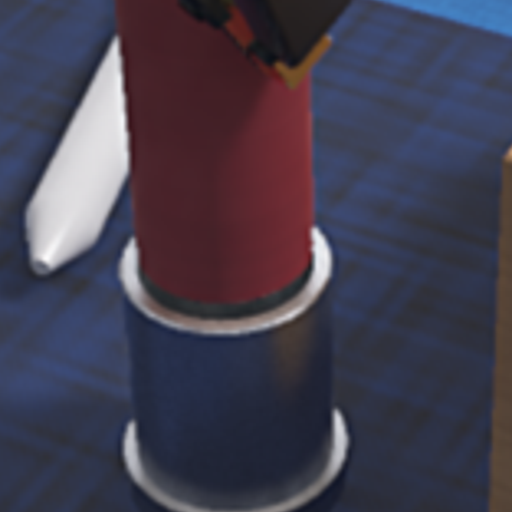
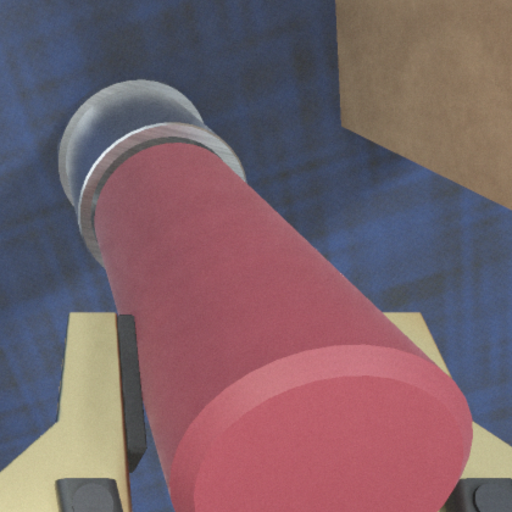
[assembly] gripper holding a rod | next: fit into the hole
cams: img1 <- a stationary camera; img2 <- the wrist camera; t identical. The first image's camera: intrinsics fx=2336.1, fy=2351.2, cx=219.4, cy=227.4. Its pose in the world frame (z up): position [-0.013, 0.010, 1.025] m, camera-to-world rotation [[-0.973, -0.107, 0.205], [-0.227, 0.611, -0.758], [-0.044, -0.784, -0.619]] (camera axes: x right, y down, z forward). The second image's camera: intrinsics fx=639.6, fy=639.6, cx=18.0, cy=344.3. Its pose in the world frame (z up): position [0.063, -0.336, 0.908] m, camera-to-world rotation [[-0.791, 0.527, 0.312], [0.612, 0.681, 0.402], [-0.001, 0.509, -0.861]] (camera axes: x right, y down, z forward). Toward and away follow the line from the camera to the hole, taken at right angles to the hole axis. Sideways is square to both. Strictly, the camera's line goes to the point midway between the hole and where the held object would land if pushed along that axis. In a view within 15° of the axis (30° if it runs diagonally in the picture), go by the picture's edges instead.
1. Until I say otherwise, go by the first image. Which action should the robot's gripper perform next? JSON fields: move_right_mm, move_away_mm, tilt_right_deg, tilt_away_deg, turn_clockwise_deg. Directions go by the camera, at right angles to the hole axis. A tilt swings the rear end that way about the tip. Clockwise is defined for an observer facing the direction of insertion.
{"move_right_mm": -0.1, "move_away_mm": 0.2, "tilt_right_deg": 0, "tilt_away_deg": 0, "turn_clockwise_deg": 0}
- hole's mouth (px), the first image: [225, 262]
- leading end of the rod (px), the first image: [225, 254]
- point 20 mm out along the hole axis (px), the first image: [220, 165]
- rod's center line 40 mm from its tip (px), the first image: [214, 53]
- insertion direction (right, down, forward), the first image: [0.04, 0.78, 0.62]
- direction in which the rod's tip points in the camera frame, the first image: [0.04, 0.78, 0.62]
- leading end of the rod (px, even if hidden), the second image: [165, 213]
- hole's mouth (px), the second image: [162, 210]
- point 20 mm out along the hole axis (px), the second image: [183, 246]
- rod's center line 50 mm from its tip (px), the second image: [235, 332]
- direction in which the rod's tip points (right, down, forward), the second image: [0.00, -0.51, 0.86]
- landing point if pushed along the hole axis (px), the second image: [163, 210]
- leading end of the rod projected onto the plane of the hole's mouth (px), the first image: [225, 263]
